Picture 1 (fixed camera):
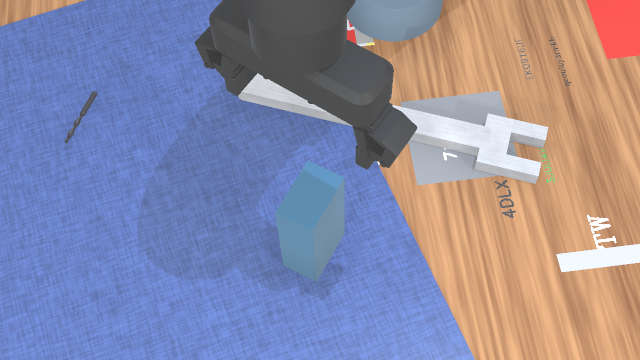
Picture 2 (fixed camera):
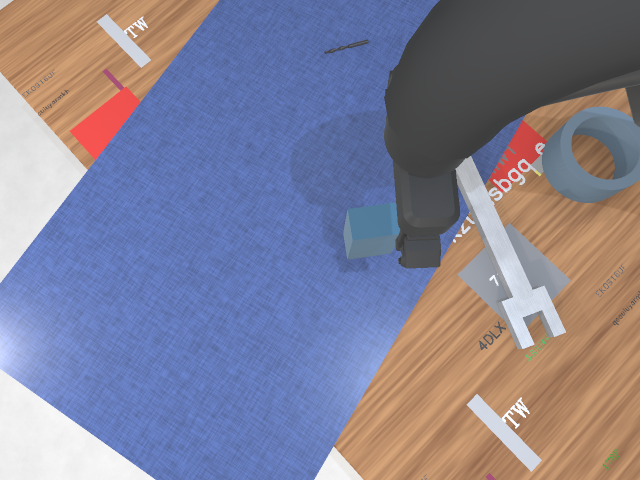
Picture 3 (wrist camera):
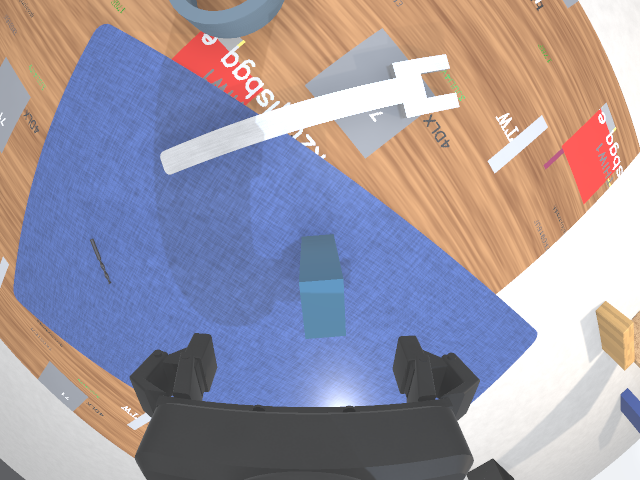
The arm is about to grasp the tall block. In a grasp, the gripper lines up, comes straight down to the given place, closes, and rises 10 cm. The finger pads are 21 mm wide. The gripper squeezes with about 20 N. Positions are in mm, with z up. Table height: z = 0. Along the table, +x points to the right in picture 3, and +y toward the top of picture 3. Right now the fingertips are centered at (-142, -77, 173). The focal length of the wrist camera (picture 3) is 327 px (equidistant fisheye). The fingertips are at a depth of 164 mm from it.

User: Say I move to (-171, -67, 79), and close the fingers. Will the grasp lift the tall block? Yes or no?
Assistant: No

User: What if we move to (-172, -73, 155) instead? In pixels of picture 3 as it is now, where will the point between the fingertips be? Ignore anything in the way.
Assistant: (251, 330)

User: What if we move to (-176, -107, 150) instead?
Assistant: (252, 368)

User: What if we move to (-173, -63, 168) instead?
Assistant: (244, 329)

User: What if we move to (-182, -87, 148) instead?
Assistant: (239, 341)
